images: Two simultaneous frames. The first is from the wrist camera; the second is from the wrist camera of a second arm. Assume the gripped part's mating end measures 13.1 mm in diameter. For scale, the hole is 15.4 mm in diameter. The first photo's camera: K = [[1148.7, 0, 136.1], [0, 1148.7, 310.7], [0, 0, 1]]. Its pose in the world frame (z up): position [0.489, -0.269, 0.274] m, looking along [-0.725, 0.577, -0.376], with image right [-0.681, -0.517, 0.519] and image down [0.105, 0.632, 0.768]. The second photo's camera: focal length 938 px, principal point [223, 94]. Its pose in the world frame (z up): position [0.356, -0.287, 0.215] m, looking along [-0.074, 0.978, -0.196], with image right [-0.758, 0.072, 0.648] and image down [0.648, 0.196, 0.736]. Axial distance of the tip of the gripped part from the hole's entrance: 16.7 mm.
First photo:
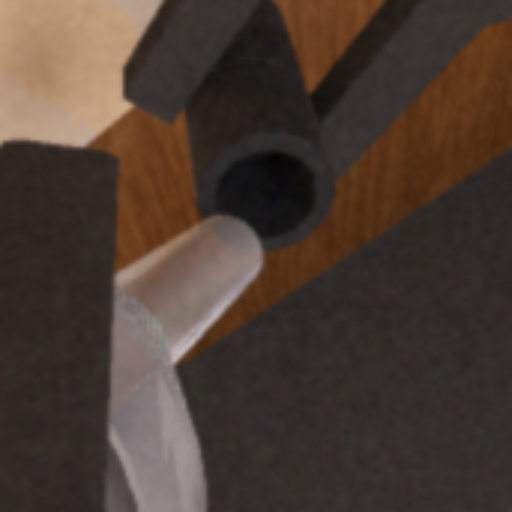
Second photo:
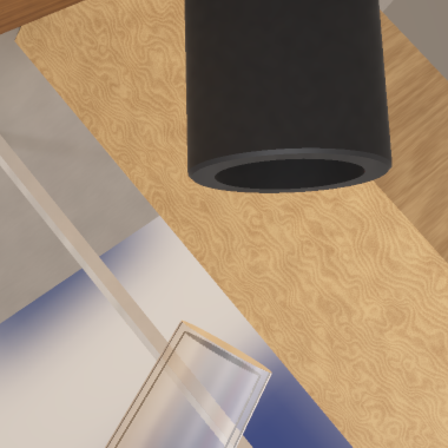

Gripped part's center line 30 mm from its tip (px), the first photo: [128, 331]
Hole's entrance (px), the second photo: [289, 175]

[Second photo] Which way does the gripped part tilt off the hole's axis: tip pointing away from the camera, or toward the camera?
Toward
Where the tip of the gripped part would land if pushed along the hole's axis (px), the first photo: [216, 188]
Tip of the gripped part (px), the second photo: [226, 346]

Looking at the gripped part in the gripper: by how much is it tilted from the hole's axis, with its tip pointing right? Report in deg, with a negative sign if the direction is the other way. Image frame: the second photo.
+31

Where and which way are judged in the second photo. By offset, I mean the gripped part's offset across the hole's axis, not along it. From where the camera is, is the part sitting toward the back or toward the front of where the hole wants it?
back

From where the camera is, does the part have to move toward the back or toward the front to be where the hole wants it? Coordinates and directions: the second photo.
front
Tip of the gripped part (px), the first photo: [226, 252]
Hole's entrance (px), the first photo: [266, 195]
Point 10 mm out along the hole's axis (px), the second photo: [294, 274]
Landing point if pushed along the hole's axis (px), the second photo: [221, 183]
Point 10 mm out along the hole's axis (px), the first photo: [274, 233]
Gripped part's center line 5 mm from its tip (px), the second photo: [201, 391]
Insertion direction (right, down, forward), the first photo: [-0.03, -0.61, 0.79]

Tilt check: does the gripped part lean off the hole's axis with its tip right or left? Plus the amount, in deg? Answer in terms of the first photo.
Right, 24°

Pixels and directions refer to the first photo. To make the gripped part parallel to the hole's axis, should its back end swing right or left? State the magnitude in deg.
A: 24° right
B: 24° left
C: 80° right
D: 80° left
A
